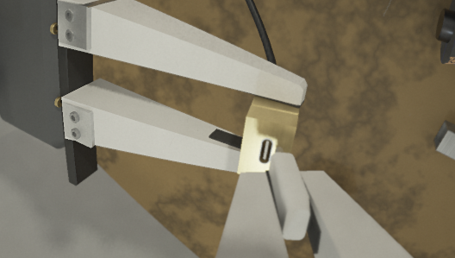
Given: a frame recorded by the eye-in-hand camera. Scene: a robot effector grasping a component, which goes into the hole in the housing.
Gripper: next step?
Tilt the component's back end 12° to the left and 10° further from the camera, pivoting on its leading end. Shift the component 4.0 mm to the left and 0.9 mm nearer to the camera. Then guide it straight in.
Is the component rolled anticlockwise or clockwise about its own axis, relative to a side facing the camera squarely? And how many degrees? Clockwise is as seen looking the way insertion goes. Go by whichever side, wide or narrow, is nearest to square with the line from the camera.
clockwise, 24°
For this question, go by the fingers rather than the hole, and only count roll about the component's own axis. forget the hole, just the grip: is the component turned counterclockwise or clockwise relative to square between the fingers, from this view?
clockwise
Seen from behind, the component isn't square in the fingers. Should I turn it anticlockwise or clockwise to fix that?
anticlockwise
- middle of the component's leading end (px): (277, 158)
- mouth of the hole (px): (265, 151)
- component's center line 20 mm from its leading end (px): (286, 191)
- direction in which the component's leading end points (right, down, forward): [0.00, -0.29, 0.96]
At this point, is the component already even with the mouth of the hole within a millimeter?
yes
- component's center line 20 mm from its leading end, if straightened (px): (268, 198)
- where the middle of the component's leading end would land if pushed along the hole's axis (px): (277, 157)
